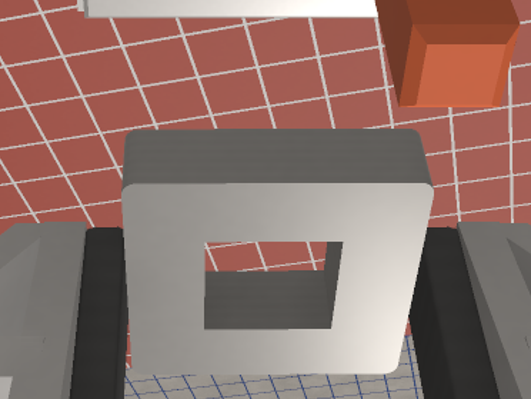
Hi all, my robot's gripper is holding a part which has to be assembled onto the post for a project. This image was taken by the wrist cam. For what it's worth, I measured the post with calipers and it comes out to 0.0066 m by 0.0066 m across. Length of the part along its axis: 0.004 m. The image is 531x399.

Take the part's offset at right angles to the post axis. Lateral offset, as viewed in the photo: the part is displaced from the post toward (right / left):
Left
